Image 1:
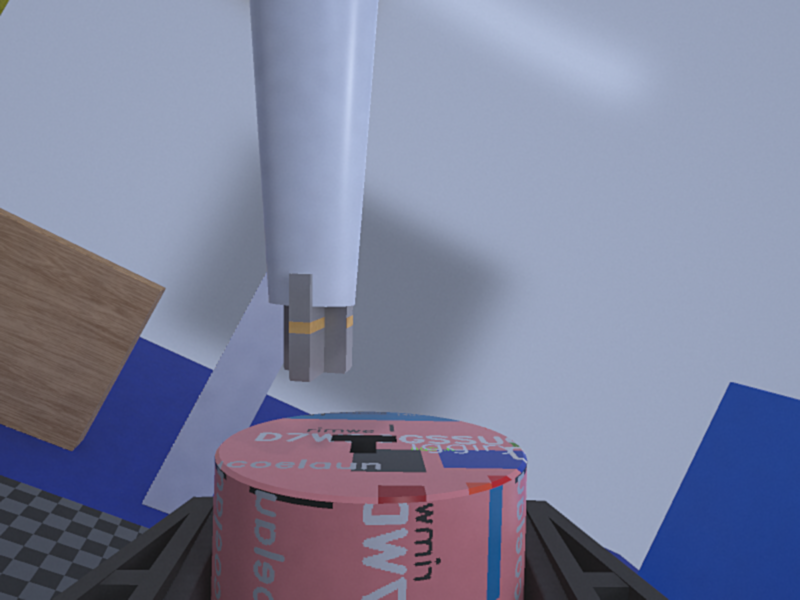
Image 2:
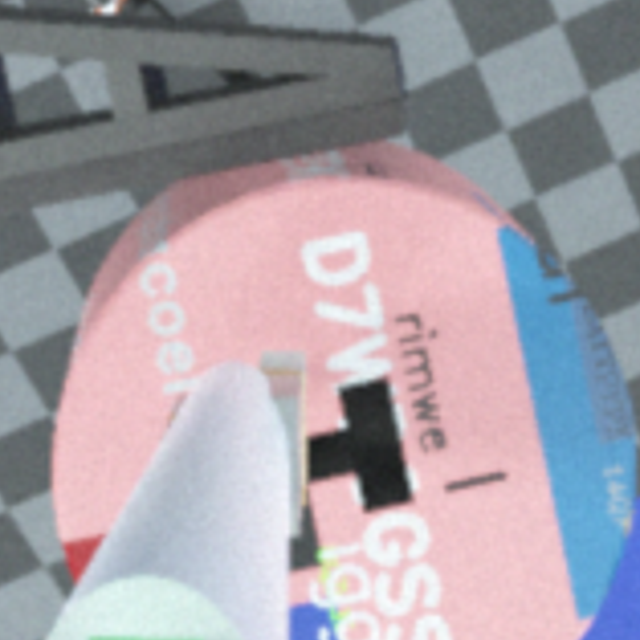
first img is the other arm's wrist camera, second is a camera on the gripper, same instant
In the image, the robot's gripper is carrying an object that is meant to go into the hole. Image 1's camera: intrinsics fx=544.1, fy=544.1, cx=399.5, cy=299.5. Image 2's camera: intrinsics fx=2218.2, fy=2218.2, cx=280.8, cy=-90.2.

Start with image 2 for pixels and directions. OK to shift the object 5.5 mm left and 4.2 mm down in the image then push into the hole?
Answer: Not yet. That move goes the wrong way. Tilt the object's rear end 5.1 degrees right, pivoting on its leading end. Turn it 12.2 degrees counterclockwise, as seen from its rear end. Move the object 5.5 mm right and 4.2 mm down in the image. Then push it straight in.
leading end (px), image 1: [311, 374]
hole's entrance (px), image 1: [363, 443]
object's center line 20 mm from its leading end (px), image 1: [312, 165]
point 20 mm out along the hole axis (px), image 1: [368, 255]
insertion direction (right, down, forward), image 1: [-0.03, 1.00, 0.01]
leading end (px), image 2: [242, 412]
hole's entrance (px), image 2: [338, 453]
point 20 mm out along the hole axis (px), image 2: [368, 566]
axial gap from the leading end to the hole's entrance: 7.9 mm
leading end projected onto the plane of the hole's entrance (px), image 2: [238, 377]
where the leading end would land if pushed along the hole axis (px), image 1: [308, 455]
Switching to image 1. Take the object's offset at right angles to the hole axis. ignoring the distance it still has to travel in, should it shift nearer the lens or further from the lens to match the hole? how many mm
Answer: further from the lens, 4.1 mm
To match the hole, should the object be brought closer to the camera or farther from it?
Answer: Farther
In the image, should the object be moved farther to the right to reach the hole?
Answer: Yes
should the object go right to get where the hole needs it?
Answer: yes
